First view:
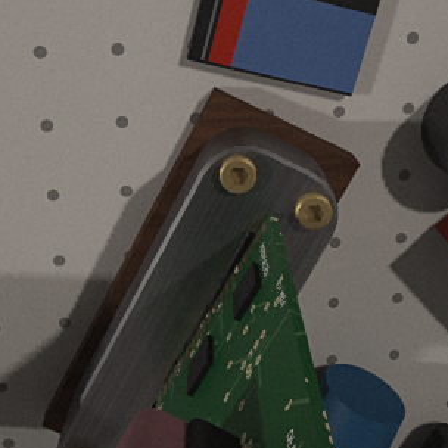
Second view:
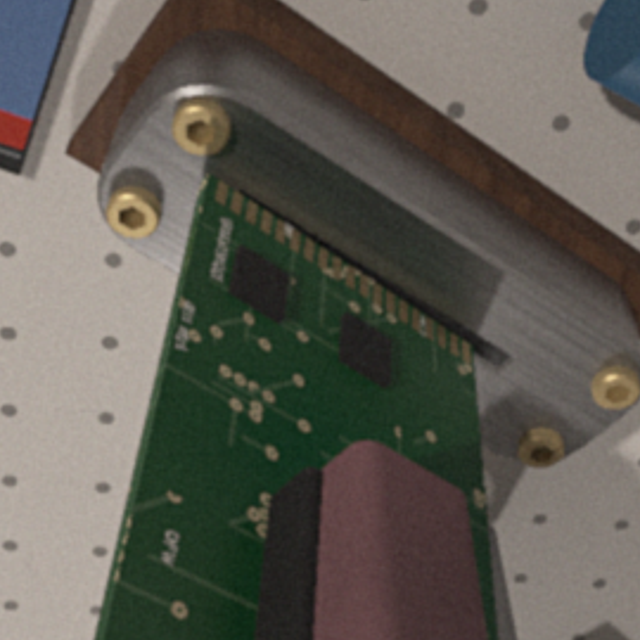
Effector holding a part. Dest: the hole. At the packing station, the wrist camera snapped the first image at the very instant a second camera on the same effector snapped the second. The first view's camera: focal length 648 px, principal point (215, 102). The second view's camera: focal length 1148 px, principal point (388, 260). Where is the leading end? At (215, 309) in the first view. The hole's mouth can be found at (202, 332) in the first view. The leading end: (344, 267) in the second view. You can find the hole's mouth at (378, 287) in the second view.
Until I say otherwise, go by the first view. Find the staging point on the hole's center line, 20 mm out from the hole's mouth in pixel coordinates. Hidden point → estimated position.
(199, 409)
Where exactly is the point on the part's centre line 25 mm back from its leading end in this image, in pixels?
(215, 406)
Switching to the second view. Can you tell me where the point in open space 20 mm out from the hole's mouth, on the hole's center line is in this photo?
(376, 407)
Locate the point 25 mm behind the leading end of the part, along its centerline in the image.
(336, 422)
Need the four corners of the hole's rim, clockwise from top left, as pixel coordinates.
(241, 193), (511, 358), (498, 370), (229, 208)
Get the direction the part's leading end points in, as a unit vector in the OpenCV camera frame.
[0.00, -0.61, 0.79]
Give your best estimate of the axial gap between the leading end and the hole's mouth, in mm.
0.2 mm
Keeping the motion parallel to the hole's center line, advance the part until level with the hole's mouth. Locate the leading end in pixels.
(344, 267)
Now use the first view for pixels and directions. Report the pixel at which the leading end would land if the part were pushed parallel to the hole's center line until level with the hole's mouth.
(215, 309)
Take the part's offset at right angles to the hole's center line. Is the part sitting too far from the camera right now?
No
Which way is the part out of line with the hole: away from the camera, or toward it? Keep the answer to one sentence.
It is out of line toward the camera.
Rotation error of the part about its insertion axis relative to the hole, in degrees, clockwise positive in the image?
+2
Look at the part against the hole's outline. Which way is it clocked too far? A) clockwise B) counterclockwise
A
